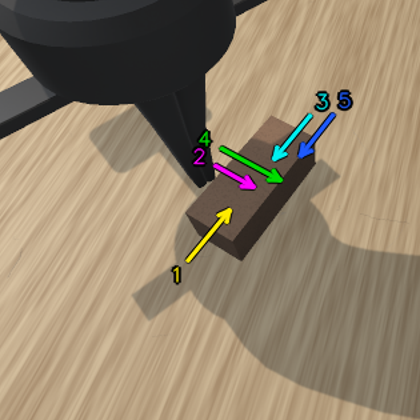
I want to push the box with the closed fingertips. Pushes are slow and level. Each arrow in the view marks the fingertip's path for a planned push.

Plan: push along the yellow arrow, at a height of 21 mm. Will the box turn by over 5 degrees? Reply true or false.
false
